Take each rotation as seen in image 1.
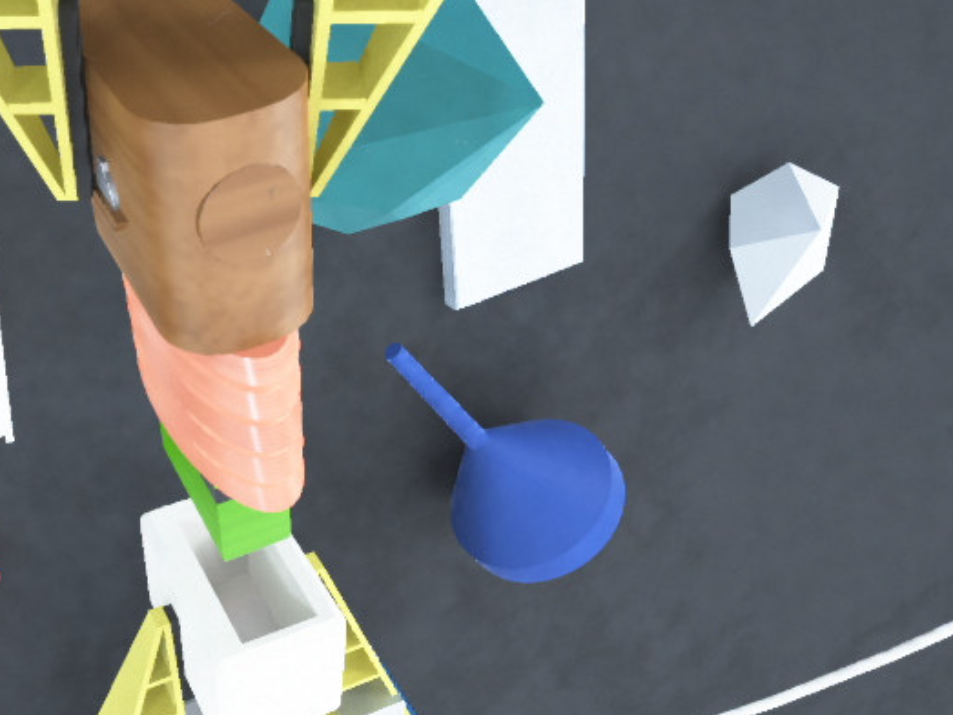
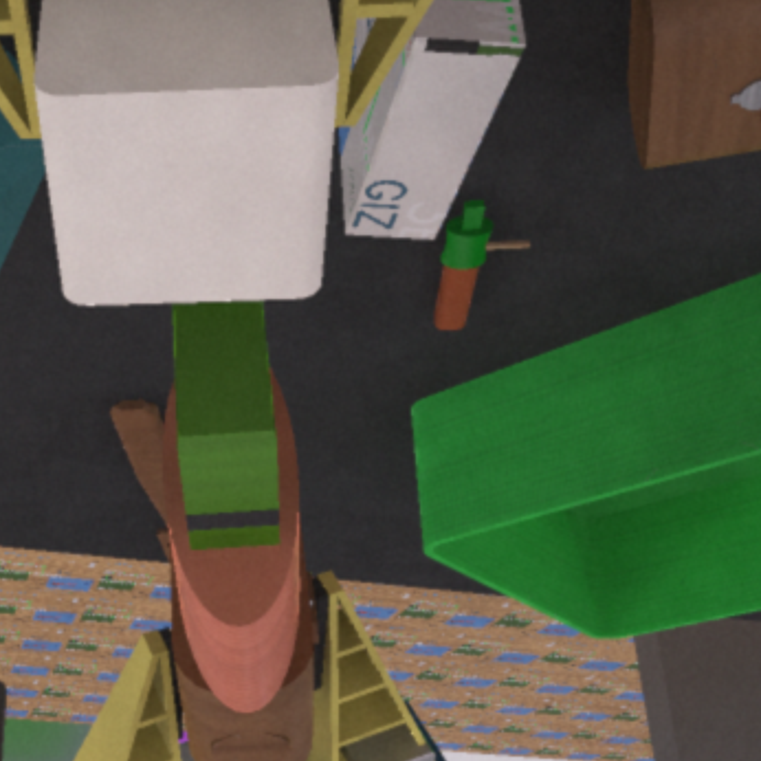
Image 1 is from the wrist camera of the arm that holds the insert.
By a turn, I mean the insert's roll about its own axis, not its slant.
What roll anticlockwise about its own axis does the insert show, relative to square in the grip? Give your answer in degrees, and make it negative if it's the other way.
21
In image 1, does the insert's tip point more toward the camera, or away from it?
Away
